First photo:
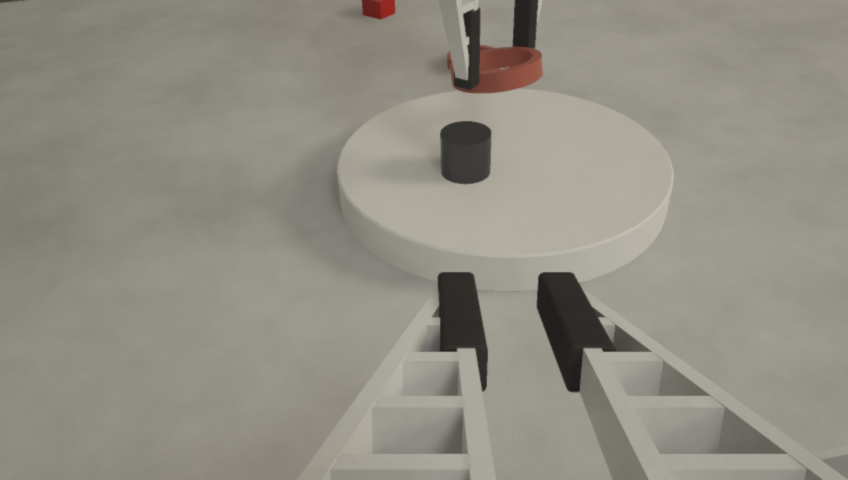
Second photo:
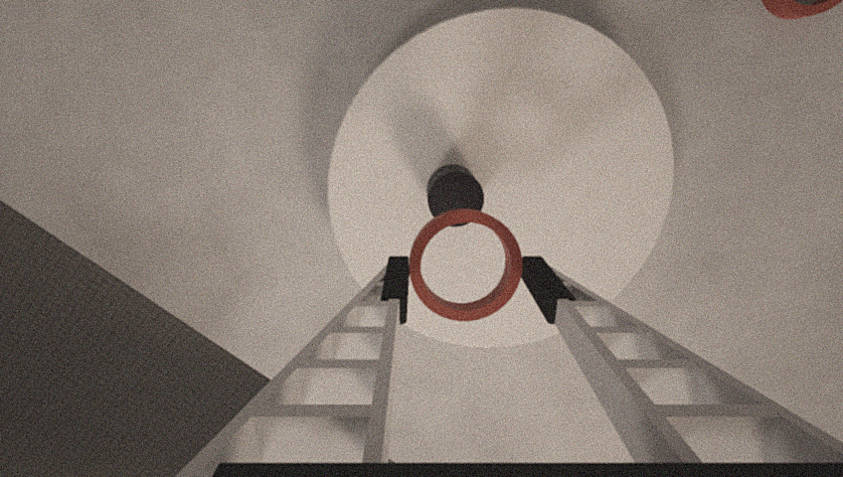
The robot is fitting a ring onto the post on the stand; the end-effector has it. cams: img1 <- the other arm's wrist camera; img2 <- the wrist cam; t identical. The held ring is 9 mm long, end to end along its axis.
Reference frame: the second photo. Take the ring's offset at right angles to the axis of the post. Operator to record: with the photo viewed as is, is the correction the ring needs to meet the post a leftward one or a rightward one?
Rightward
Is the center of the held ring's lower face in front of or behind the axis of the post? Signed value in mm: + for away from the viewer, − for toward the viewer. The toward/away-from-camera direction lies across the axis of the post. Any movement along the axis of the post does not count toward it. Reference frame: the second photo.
15.5
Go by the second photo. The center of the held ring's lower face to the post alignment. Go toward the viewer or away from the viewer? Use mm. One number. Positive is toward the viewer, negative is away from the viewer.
15.5
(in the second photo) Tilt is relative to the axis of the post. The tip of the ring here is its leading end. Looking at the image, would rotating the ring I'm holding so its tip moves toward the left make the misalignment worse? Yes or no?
Yes
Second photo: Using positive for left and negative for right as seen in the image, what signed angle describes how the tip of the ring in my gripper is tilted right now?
5°
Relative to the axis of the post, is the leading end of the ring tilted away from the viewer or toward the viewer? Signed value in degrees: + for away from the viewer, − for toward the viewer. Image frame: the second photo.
9
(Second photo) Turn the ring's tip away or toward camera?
toward
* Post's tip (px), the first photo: [465, 132]
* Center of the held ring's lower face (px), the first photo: [497, 78]
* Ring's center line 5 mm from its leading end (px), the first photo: [496, 67]
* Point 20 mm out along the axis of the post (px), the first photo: [466, 94]
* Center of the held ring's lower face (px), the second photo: [462, 262]
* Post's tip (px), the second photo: [455, 200]
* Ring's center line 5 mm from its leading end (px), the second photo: [464, 265]
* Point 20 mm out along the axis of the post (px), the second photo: [460, 212]
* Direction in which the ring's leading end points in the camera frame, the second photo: [-0.03, -0.17, 0.99]
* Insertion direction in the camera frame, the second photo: [0.00, -0.33, 0.94]
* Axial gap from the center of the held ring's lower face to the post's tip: 31.2 mm
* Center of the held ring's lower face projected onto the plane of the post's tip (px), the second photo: [455, 235]
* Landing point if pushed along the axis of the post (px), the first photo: [495, 141]
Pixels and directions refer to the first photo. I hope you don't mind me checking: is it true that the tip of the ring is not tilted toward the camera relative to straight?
No
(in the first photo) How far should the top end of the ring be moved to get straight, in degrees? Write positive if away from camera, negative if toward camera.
-6°
